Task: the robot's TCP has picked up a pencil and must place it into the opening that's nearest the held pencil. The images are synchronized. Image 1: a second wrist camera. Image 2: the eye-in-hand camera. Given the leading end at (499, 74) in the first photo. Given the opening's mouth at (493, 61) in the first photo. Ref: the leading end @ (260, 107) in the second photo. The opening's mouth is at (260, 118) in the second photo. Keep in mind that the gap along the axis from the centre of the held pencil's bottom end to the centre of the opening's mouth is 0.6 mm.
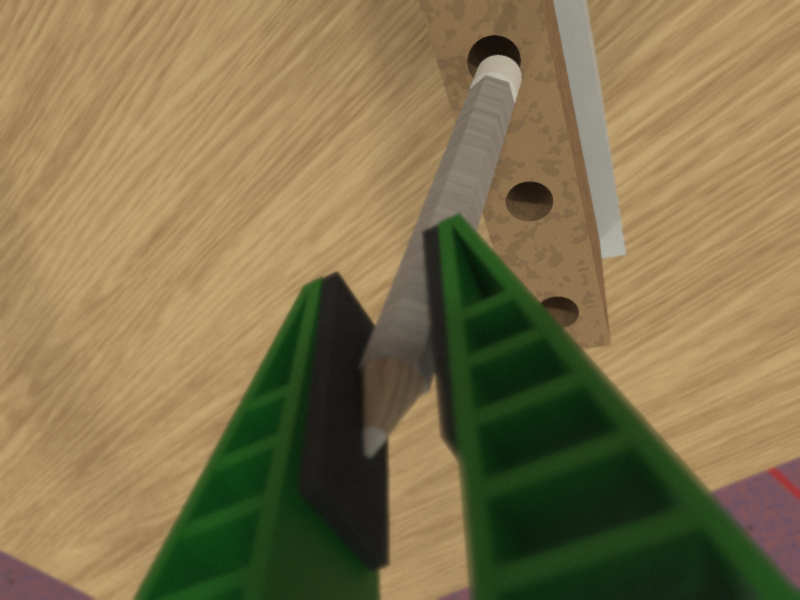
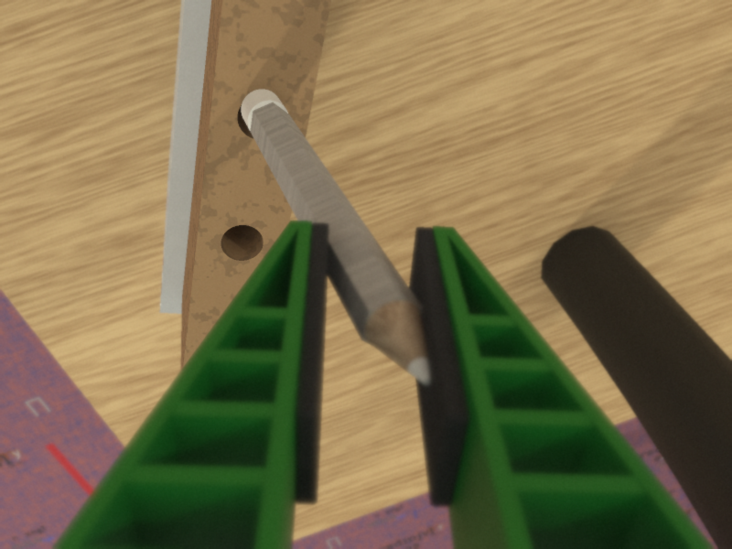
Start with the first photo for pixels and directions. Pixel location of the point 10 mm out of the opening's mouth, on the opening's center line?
(491, 82)

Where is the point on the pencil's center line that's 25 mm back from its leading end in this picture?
(476, 141)

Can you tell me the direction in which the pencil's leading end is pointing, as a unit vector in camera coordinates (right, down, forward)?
[0.25, -0.67, 0.70]

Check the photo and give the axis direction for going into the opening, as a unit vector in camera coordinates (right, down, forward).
[0.14, -0.64, 0.76]

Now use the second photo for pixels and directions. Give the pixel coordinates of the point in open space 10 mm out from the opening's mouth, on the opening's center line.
(264, 135)

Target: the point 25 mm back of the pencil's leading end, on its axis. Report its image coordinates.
(288, 152)

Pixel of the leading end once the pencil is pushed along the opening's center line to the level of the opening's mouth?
(260, 106)

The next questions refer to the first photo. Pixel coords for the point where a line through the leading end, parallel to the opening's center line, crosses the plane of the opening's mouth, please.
(499, 73)

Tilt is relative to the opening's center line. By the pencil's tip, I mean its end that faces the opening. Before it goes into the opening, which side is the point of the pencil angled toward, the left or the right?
It's angled toward the right.

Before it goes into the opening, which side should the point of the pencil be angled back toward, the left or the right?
It should be angled back toward the left.

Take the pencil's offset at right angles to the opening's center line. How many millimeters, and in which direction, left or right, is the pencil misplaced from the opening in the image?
1.4 mm, right

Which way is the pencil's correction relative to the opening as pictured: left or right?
Left

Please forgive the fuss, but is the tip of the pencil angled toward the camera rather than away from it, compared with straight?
Yes

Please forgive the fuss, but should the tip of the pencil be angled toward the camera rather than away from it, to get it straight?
No
